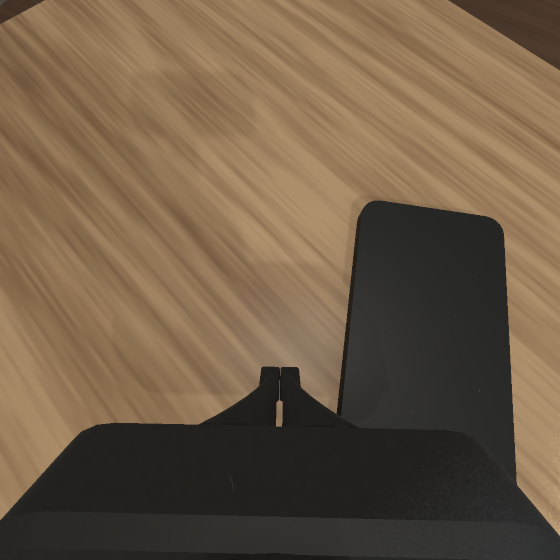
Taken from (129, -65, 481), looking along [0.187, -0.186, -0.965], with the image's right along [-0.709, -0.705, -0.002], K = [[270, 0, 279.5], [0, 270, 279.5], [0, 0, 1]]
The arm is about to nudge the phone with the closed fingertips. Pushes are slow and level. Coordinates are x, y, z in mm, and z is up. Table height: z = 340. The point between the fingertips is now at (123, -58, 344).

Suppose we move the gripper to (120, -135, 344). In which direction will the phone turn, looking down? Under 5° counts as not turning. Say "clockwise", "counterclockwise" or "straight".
clockwise
